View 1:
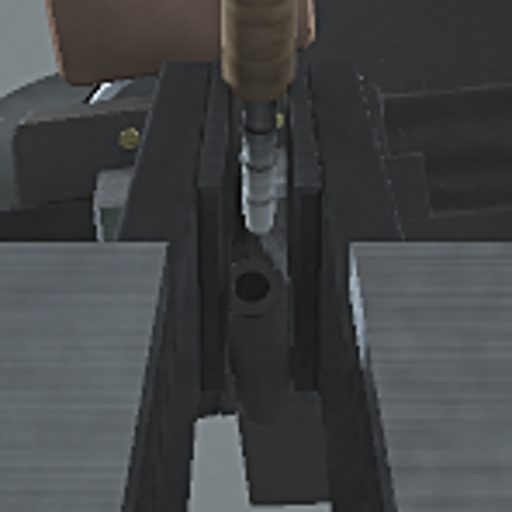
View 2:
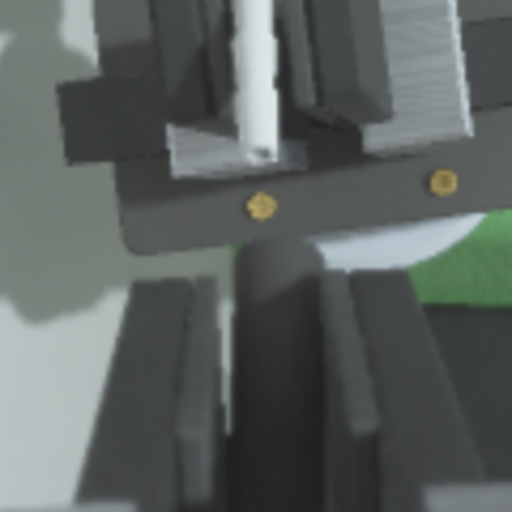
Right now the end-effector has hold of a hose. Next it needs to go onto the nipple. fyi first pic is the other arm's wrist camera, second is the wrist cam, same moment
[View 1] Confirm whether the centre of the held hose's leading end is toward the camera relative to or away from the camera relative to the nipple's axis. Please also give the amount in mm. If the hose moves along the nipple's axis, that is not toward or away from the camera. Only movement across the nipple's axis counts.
toward, 3.7 mm
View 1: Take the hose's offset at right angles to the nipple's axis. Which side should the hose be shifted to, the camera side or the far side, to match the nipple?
The far side, 3.7 mm.
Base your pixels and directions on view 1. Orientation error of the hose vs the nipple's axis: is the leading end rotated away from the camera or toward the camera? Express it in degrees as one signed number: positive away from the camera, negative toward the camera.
0.0
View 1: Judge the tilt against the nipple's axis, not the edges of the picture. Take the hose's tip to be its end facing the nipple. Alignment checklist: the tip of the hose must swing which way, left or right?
right
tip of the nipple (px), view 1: [259, 222]
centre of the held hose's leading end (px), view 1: [251, 286]
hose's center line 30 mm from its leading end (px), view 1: [264, 384]
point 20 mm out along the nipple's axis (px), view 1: [259, 298]
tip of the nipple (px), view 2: [259, 154]
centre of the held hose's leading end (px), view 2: [279, 258]
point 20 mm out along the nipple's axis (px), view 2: [266, 329]
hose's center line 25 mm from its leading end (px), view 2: [275, 496]
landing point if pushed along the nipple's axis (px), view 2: [275, 171]
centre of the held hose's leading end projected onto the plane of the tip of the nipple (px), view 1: [251, 245]
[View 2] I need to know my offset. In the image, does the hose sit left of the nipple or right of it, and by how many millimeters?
Right of it, 1.6 mm
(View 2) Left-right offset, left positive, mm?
-1.6 mm
